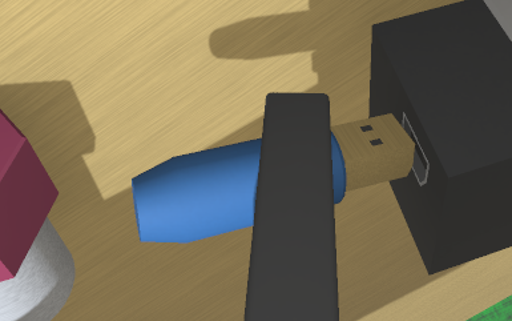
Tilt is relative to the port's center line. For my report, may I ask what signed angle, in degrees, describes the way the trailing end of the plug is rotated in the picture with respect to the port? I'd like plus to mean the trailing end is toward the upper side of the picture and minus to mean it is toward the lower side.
+3.1°

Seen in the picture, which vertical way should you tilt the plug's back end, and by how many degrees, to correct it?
Down, 3.1°

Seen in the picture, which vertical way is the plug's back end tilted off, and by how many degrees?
Up, 3.1°

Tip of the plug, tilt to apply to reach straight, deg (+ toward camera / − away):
9.9°

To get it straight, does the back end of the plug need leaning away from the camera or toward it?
Away from the camera

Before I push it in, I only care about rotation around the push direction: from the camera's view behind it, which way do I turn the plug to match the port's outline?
Clockwise

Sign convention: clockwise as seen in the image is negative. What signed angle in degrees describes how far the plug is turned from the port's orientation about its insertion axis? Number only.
16.9

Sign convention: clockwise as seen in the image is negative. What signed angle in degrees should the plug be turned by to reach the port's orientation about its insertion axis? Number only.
-16.9

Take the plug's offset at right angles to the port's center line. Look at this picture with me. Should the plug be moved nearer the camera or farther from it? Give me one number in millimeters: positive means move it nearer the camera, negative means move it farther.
+2 mm

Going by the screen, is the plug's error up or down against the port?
The error is up on the screen.
